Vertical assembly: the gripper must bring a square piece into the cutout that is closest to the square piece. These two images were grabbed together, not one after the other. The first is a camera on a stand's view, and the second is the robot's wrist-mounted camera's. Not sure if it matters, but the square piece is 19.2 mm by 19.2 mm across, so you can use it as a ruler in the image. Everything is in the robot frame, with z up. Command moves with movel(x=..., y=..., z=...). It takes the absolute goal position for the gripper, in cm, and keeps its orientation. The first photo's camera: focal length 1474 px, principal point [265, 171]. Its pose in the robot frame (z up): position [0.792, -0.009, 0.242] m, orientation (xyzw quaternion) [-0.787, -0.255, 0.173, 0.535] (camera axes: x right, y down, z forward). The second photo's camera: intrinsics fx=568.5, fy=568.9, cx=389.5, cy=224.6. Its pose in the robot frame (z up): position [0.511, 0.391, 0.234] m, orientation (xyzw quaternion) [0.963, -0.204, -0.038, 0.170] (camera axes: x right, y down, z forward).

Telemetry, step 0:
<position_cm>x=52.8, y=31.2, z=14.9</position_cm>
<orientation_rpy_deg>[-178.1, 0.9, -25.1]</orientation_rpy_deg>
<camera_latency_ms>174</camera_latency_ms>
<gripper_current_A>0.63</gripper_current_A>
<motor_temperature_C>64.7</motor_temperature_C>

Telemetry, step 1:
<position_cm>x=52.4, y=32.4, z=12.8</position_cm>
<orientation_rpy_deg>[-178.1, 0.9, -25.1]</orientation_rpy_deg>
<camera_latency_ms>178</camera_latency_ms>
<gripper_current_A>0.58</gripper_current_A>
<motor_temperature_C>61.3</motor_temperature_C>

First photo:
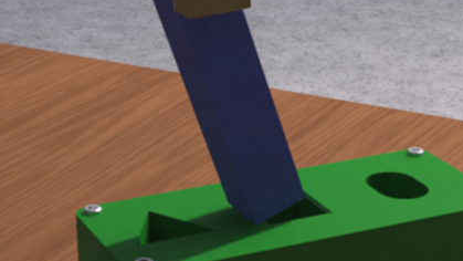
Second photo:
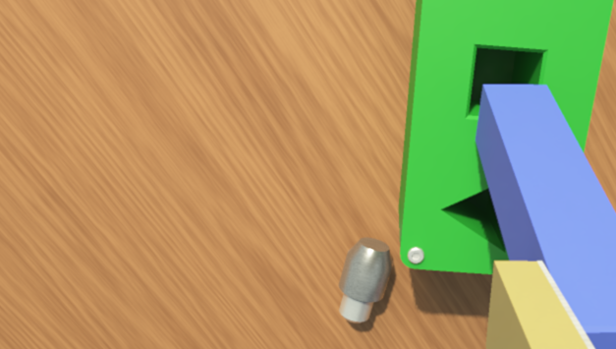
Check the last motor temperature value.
61.3 C
